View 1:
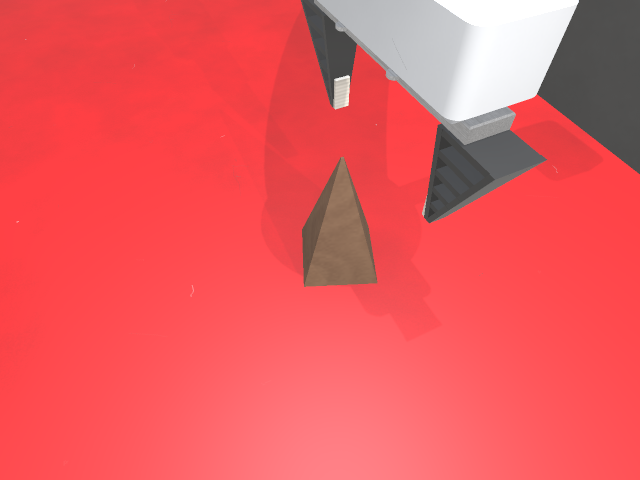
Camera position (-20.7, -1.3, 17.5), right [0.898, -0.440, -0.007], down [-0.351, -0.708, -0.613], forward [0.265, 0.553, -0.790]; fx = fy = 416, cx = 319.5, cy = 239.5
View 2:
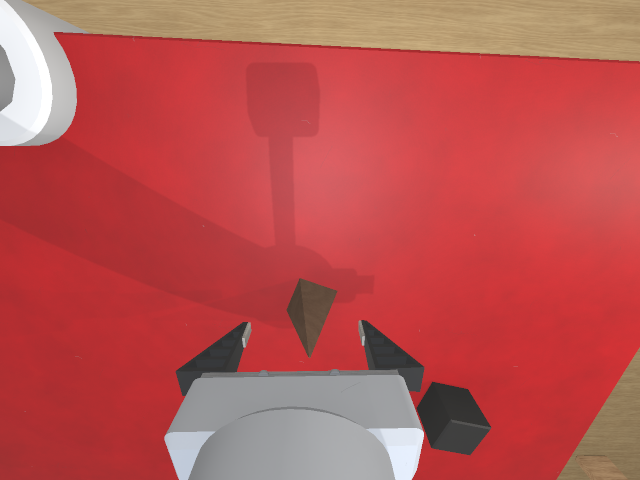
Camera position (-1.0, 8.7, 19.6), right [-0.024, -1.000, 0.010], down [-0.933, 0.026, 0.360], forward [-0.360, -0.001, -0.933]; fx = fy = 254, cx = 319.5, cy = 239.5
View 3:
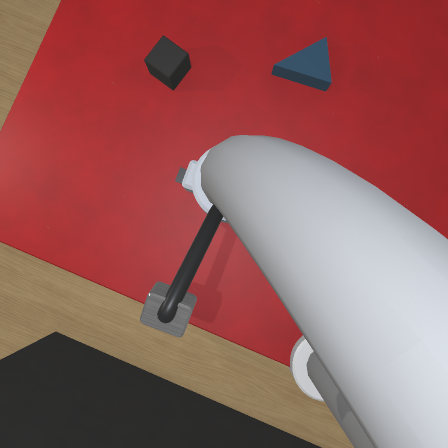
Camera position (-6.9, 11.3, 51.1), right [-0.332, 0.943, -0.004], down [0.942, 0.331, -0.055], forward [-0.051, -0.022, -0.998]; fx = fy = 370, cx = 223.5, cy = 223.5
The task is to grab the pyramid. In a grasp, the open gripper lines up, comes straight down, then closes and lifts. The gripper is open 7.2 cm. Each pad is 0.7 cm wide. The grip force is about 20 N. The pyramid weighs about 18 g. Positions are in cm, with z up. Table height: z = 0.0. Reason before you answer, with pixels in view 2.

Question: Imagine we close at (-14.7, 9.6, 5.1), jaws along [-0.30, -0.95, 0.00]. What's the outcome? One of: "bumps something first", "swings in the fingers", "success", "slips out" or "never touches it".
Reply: Open fingertips: (261, 334) and (356, 354)
Their height above the table: 5.1 cm
Way in: clear.
The fingers overlap it by 1.4 cm from their tips.
Width at the pads: 0.8 cm
Once gripped, the pads press on it about 15° from head-on.
Weight: about 18 g
Center of mass: (311, 312), 0.2 cm horizontally from the middle of where it's gripped
The pads can hold that.
Answer: success
